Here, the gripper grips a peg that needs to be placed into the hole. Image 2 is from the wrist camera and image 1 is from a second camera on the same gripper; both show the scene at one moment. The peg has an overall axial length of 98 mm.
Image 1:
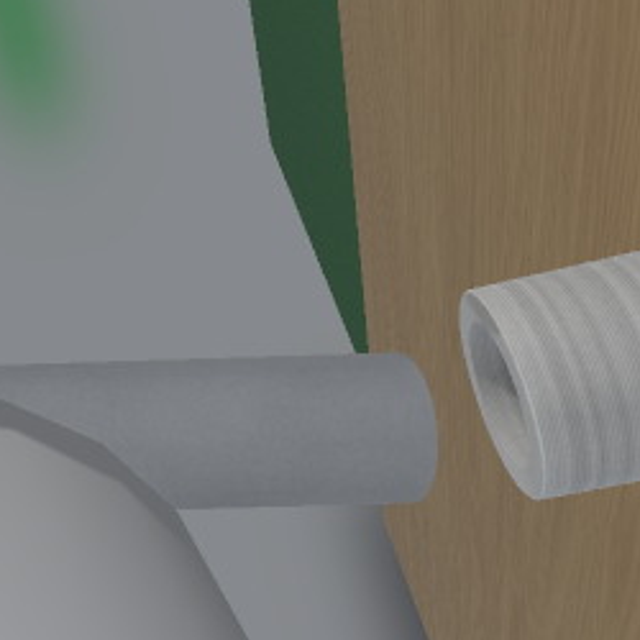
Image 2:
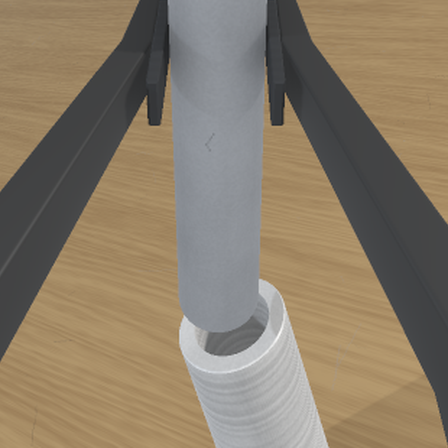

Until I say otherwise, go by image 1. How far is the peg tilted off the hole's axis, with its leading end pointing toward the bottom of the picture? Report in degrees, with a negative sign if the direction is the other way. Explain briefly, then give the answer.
Leading end at (403,426)
30 mm back along its center line: (189,433)
If it were straight, that would be at (189,471)
The difference has a component of 36.5 px toward the top of the picture
At about 7.09 px/mm, that's 36.5 / 7.09 = 5.1 mm
Its tail end leans asin(5.1 / 30) = 10° that way, so its leading end points toward the bottom of the picture
Final answer: 10
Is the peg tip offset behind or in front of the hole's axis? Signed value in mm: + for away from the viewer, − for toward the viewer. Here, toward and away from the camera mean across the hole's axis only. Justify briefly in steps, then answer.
Image 1: leading end at (403,426), hole at (498,393)
Image 2: leading end at (218,293), hole at (231,320)
Let g be the gap along the axis, d the offset away from image 1's camera, and s the offset downward in image 1
s ≈ 1.8 mm
In image 1 it looks 12.9 mm out along the axis: 0.98 g + 0.21 d = 12.9
In image 2 it looks 6.9 mm out along the axis: 0.72 g + 0.68 d - 0.12 s = 6.9
Solving: g = 14.1 mm, d = -4.5 mm
Final answer: -4.5
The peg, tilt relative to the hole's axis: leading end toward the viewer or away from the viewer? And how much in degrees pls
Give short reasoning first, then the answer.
If it were straight, the peg would be seen about 82° from end-on
It's seen about 67° from end-on
Its tail end leans 82 - 67 = 15° toward the viewer, so its leading end points away from the viewer
Final answer: Away, 15°
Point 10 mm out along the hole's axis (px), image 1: (424,409)
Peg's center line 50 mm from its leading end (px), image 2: (218,146)
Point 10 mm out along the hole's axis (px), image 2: (221,291)
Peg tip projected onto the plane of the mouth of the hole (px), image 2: (232,335)
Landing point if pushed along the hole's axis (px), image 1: (509,404)
